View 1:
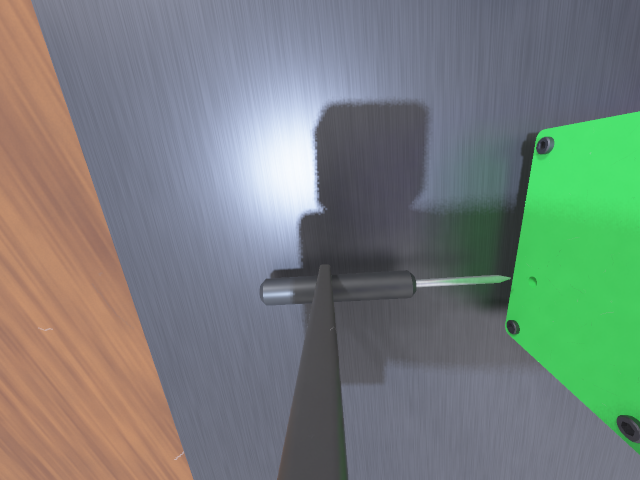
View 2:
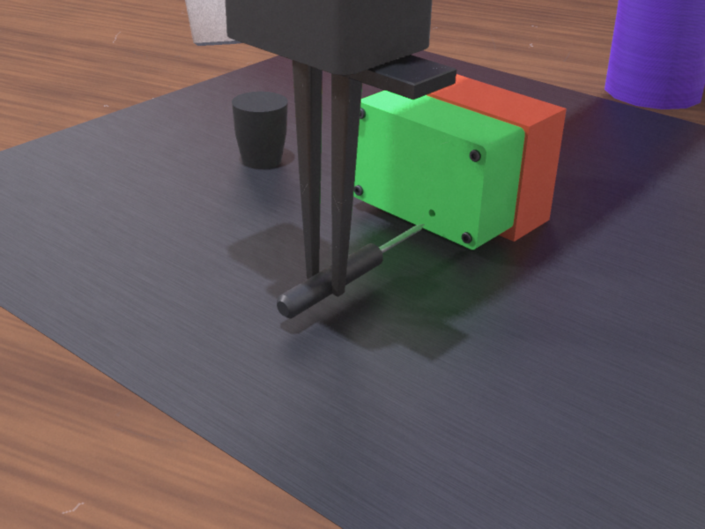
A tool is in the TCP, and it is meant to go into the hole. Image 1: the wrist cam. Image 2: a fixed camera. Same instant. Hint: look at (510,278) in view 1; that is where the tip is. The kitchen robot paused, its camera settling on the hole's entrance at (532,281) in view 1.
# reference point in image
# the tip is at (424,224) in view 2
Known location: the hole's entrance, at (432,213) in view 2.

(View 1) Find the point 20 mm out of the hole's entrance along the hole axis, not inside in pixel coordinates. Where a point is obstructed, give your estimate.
(478,283)

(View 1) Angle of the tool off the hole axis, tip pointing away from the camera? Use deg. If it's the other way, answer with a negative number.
-1

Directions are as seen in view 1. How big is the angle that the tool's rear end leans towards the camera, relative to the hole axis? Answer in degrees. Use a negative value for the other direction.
-1

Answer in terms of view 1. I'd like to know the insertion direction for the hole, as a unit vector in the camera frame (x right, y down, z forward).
[1.00, -0.03, -0.05]

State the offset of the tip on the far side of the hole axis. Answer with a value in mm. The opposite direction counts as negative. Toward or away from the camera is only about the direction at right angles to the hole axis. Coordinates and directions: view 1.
+3.6

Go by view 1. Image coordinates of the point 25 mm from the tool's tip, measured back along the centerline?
(444,281)

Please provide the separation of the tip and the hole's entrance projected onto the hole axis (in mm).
5.5 mm

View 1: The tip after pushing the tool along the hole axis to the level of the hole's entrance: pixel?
(524,277)

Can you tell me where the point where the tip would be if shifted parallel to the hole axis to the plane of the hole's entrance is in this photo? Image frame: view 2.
(431,220)

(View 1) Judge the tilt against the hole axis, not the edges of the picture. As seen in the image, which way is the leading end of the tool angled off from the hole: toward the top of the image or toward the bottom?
top

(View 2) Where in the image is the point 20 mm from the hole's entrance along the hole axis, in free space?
(405,227)
